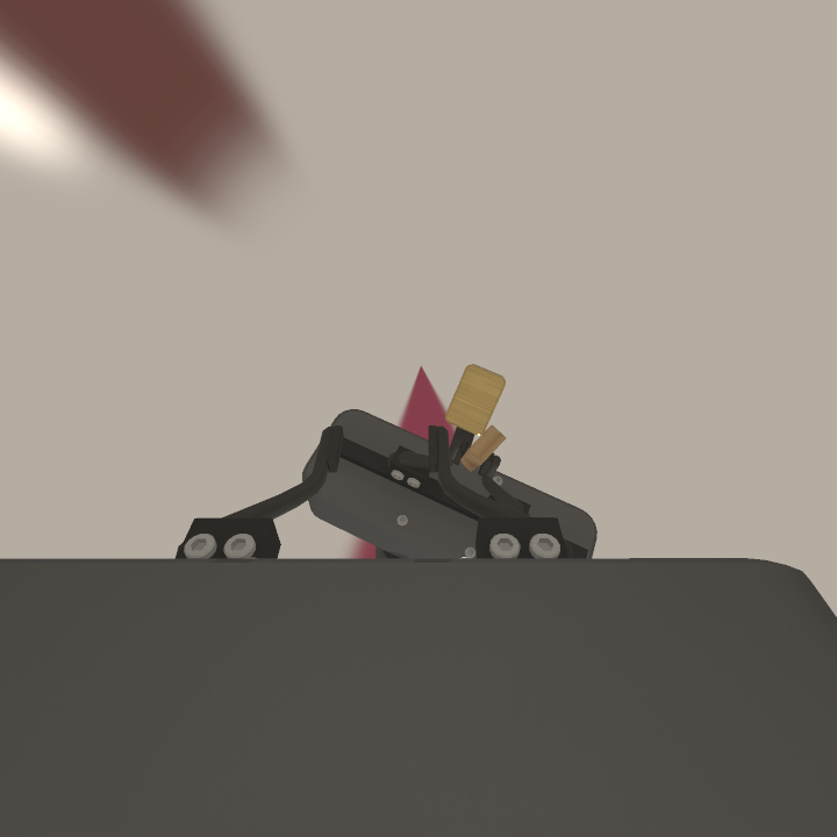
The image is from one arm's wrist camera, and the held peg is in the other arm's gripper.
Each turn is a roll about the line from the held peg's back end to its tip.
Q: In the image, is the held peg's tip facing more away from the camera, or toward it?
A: toward
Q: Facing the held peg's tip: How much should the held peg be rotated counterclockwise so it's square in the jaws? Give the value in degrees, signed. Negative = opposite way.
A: +19
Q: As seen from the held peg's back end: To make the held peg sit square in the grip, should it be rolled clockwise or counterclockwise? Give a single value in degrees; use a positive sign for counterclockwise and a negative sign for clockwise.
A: -19
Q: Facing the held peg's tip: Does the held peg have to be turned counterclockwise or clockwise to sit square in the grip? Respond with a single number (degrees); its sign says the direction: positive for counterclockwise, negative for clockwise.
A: +19
